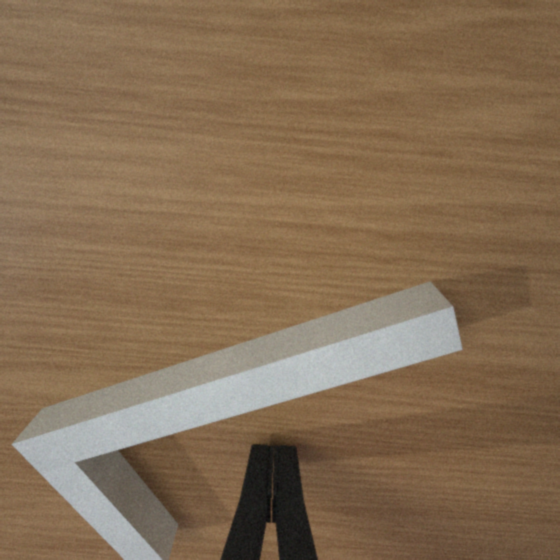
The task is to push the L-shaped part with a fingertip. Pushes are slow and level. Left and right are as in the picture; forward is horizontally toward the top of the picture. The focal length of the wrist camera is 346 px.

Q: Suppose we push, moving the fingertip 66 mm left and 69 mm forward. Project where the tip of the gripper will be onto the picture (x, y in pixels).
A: (63, 304)

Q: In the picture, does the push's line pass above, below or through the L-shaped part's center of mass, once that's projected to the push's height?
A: Above it

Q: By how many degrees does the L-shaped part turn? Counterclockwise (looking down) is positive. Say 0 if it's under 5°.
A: 29
